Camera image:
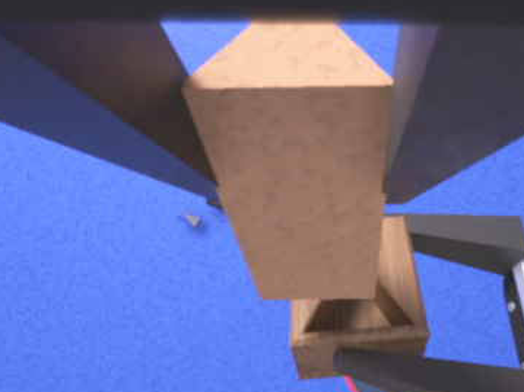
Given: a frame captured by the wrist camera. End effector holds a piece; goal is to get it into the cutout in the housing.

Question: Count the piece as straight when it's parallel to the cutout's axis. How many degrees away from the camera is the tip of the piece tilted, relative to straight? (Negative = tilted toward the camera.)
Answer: 3°
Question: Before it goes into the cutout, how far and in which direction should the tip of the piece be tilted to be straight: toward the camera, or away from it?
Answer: 3° toward the camera
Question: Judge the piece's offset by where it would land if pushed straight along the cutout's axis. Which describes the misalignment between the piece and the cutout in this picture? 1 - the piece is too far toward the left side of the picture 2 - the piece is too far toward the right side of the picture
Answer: 1
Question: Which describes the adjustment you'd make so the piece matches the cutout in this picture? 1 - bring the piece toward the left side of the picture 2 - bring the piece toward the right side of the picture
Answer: 2
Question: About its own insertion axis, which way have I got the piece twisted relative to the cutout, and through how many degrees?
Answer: Clockwise, through 3 degrees.
